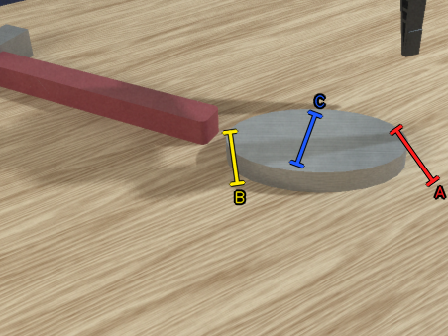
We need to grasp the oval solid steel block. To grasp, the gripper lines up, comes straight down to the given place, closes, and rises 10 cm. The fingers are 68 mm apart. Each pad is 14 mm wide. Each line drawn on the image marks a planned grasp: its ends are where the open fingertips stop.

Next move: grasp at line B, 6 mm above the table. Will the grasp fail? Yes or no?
Yes
